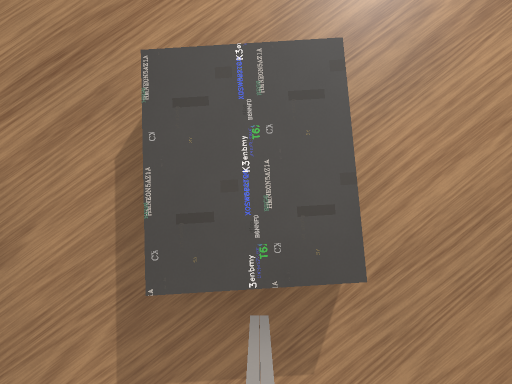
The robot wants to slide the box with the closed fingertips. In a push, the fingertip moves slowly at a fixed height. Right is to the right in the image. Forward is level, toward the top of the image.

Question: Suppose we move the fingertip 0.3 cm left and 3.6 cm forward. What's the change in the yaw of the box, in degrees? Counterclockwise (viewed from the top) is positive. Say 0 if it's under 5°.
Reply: 0

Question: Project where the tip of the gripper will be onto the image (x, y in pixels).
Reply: (252, 254)

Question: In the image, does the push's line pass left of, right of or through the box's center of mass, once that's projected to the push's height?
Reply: Through it

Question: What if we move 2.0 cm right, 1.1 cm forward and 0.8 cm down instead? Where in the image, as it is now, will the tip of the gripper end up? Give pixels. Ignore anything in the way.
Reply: (306, 311)

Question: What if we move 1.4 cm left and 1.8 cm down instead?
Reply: (228, 330)
